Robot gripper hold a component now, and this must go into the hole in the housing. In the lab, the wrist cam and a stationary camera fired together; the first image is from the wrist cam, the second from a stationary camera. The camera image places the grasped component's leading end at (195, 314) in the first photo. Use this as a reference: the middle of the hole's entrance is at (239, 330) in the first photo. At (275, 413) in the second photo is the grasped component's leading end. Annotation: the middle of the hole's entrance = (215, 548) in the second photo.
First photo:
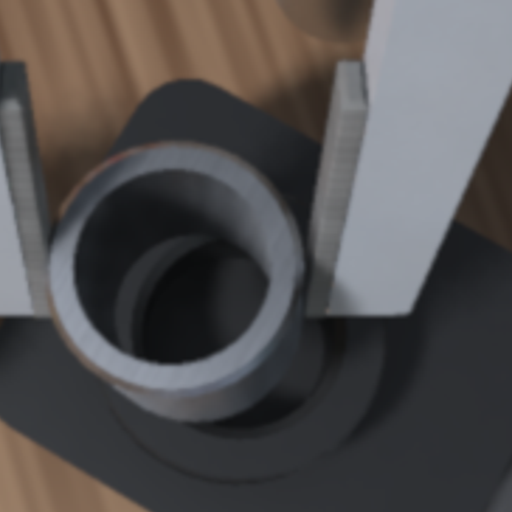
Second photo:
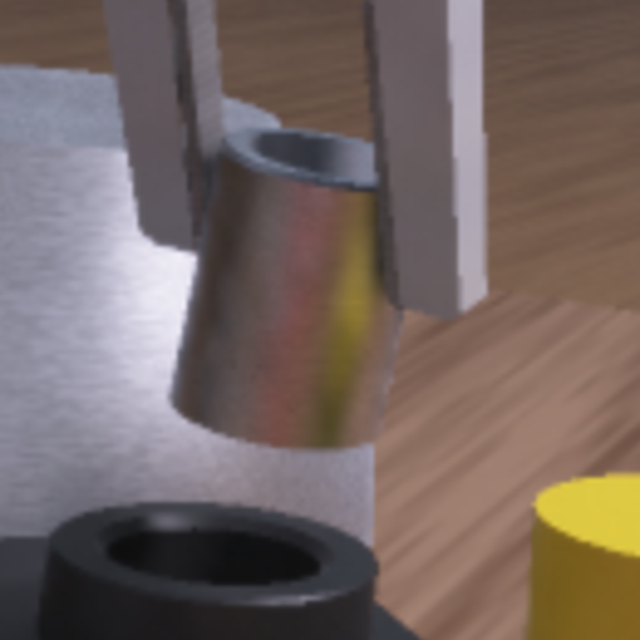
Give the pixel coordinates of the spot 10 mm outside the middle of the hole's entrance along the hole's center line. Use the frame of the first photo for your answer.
(243, 316)
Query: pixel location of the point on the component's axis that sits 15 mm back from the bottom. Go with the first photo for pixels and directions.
(182, 288)
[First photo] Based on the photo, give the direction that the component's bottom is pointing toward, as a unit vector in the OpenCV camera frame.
[0.09, 0.20, 0.98]
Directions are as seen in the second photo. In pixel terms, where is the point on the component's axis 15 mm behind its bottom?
(305, 263)
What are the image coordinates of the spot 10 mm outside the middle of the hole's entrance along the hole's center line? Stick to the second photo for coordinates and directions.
(227, 446)
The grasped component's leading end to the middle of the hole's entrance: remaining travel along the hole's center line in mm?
14.3 mm
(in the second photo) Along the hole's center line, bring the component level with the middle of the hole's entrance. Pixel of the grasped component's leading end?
(256, 559)
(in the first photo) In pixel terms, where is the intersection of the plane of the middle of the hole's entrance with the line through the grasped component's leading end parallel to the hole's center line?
(193, 334)
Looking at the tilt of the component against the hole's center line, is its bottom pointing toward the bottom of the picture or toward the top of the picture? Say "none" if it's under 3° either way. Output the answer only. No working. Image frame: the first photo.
none
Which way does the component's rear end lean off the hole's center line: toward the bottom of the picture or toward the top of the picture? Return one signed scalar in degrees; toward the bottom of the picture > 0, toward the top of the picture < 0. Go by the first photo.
0
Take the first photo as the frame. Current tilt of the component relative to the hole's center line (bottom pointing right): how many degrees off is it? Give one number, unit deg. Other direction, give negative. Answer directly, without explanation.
+5
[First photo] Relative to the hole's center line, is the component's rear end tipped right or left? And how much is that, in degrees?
5° left
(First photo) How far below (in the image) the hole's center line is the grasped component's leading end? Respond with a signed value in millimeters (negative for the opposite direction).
+0.4
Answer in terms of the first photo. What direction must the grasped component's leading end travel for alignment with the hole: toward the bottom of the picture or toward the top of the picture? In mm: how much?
0.4 mm up
